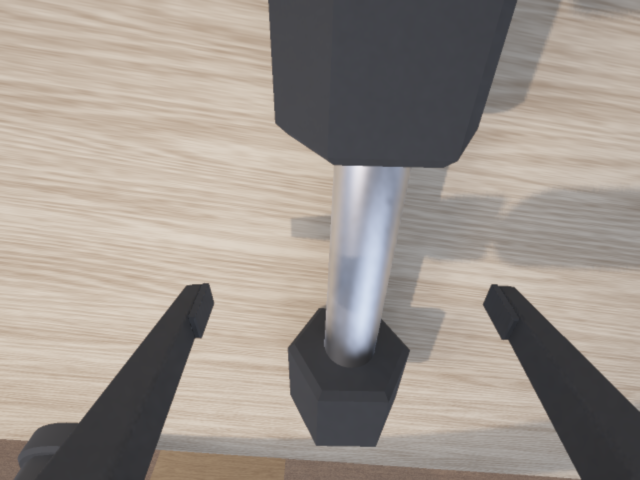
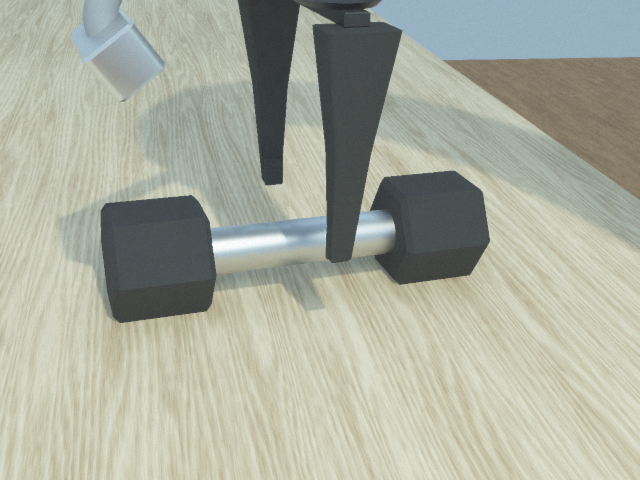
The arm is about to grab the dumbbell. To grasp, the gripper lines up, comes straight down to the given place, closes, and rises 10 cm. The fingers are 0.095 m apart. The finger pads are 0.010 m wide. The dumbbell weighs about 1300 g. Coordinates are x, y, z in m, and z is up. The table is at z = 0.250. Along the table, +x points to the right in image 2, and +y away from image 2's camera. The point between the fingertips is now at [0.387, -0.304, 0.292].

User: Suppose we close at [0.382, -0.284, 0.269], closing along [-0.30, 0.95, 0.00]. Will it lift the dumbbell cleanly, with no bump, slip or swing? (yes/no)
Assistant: yes
